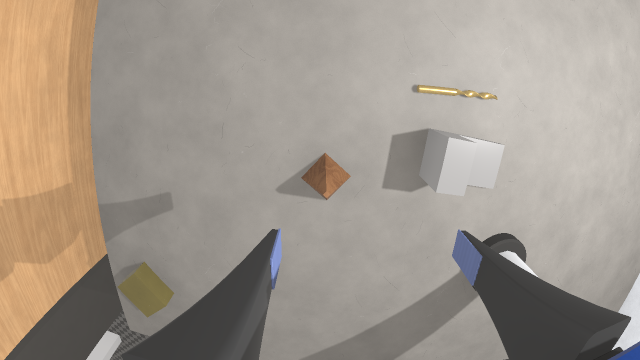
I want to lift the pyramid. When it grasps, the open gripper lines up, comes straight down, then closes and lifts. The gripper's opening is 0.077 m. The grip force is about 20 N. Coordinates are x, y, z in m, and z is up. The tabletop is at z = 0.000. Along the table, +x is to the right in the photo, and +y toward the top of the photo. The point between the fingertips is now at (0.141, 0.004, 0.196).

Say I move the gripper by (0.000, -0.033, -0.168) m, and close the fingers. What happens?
It's held firmly, and lifts cleanly.

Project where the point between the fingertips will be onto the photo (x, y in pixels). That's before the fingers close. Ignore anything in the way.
(343, 187)

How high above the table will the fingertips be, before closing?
0.028 m

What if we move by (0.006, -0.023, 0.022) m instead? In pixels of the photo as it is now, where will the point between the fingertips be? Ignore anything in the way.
(389, 318)

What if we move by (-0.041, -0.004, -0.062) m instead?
(290, 199)

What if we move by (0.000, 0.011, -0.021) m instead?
(367, 201)

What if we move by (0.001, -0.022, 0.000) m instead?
(370, 285)
